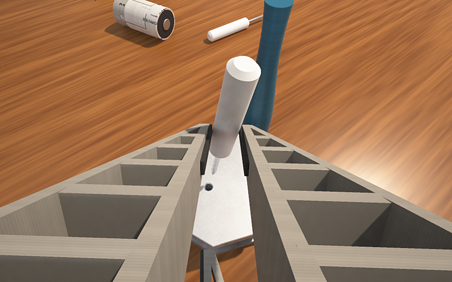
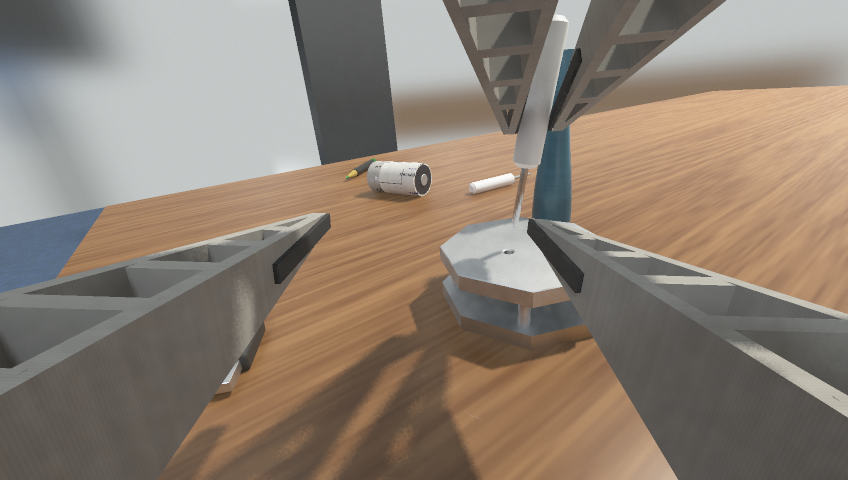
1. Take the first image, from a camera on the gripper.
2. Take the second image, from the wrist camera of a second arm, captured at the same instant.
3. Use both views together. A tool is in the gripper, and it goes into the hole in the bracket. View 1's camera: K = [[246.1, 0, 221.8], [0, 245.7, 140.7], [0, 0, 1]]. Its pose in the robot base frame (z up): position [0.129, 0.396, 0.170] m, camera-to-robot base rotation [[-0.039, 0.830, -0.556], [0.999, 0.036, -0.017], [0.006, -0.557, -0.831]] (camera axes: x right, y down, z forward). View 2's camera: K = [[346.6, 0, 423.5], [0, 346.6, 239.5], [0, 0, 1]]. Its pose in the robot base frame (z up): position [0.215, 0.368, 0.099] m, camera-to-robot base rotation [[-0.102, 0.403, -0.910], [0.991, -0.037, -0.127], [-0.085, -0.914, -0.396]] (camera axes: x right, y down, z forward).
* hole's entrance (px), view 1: [208, 186]
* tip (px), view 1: [212, 174]
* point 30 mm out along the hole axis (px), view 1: [206, 163]
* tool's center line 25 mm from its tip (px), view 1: [218, 154]
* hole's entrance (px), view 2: [508, 251]
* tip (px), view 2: [513, 229]
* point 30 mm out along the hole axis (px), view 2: [509, 188]
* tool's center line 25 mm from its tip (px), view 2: [523, 176]
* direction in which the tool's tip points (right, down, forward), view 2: [-0.06, 0.90, 0.42]
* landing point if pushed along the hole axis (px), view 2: [513, 247]
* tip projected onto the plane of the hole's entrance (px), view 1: [213, 181]
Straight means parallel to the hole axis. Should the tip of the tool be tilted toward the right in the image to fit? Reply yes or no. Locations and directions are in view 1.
yes
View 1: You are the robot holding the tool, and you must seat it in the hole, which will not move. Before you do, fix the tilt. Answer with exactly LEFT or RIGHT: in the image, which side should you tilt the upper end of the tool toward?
LEFT
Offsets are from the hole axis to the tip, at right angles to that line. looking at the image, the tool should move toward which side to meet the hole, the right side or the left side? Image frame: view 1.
the left side
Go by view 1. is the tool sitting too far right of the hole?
yes
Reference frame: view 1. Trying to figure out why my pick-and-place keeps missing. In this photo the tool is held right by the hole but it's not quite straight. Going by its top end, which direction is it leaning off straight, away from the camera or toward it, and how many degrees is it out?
Toward the camera, 2°
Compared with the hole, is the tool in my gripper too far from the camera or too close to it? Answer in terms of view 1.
It's too far from the camera.
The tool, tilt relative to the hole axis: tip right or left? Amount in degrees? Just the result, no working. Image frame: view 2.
left, 9°
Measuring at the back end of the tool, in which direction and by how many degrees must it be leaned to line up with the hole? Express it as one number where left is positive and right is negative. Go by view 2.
+9°
